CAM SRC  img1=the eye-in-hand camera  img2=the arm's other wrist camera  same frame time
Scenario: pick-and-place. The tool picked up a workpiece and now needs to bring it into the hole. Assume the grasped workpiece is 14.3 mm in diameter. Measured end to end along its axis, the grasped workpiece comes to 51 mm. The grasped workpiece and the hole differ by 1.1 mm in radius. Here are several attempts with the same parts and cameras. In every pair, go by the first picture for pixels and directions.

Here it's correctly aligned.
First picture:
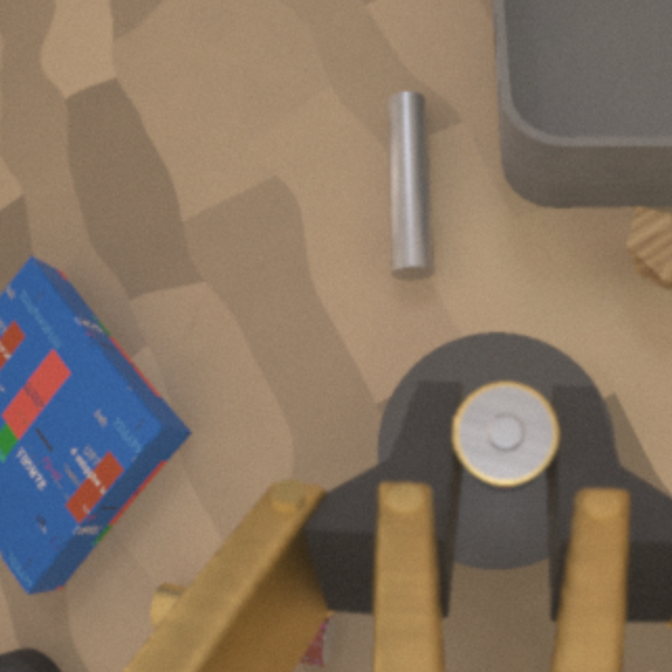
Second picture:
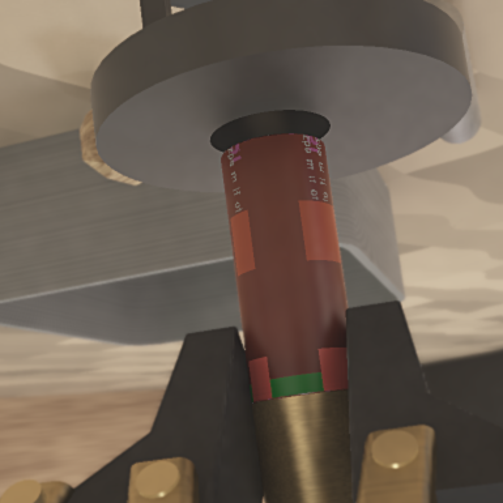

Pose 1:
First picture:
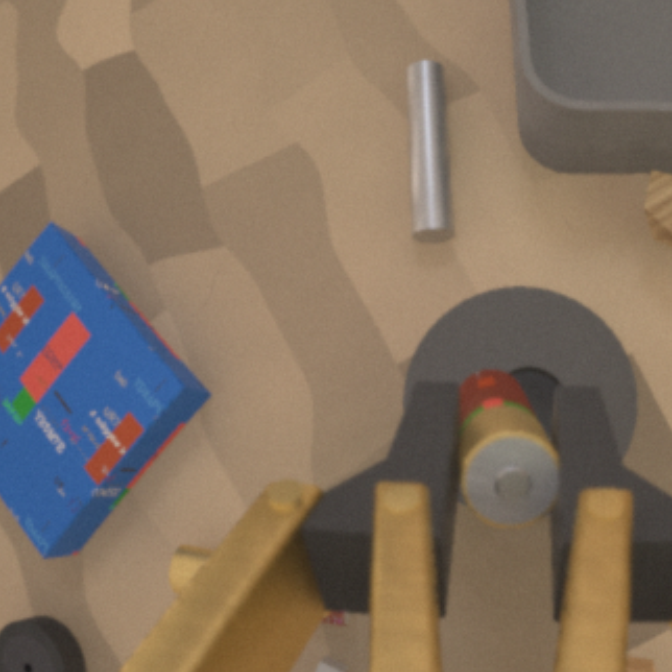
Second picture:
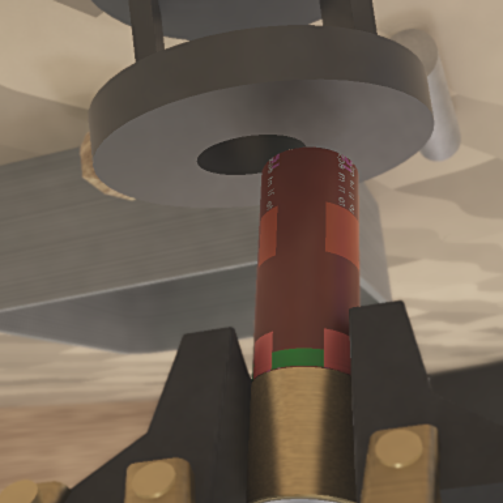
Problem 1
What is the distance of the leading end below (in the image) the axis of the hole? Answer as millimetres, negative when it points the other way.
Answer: 0.1
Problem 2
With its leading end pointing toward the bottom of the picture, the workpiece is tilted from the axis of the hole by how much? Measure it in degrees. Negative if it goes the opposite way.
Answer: -19
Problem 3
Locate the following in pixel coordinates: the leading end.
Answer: (490, 402)
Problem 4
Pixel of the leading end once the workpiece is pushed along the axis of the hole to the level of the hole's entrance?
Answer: (490, 405)
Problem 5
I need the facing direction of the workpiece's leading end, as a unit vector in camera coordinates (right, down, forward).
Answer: [-0.06, -0.21, 0.98]

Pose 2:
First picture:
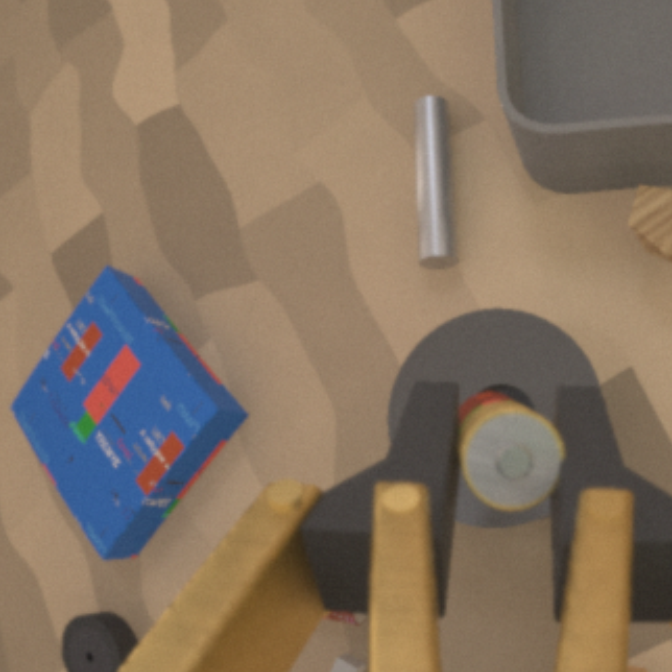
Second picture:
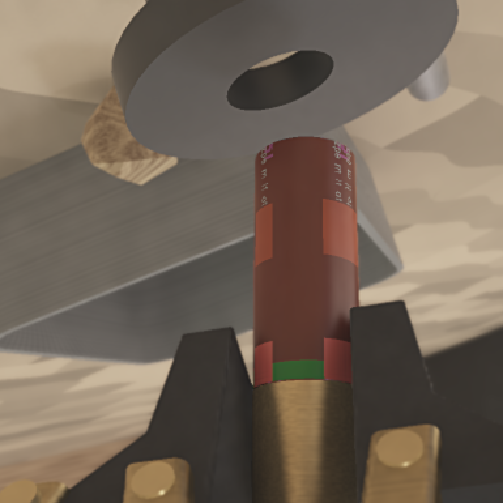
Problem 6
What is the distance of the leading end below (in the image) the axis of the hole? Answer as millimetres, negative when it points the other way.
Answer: 2.6
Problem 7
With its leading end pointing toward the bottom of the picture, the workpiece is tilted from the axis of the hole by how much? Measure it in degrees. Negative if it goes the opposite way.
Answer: -11
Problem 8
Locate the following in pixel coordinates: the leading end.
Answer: (488, 425)
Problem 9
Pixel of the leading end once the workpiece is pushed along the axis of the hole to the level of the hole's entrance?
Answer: (500, 431)
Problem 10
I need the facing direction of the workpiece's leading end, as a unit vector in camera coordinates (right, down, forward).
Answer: [-0.07, -0.05, 1.00]
